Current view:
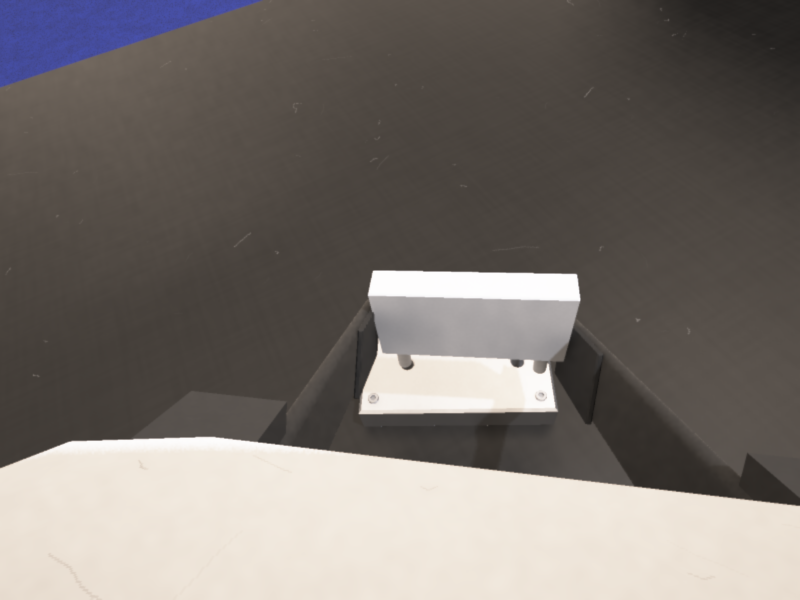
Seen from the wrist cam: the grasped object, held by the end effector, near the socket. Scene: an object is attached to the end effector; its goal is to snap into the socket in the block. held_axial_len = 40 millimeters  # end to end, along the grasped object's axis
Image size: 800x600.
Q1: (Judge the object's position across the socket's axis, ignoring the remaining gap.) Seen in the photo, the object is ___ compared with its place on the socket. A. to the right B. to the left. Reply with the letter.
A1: A
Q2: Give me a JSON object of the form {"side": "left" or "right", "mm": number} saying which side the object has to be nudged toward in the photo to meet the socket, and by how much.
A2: {"side": "left", "mm": 3}
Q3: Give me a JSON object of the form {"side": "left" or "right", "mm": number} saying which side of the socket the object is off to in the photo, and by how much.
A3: {"side": "right", "mm": 3}
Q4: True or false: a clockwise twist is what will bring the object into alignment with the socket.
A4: False
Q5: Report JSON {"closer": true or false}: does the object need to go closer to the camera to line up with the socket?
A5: {"closer": false}
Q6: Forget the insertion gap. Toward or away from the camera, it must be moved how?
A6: Away from the camera
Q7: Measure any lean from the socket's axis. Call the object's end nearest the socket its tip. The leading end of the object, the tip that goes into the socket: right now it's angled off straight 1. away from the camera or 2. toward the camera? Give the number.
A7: 2
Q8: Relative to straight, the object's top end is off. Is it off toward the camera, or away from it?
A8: away
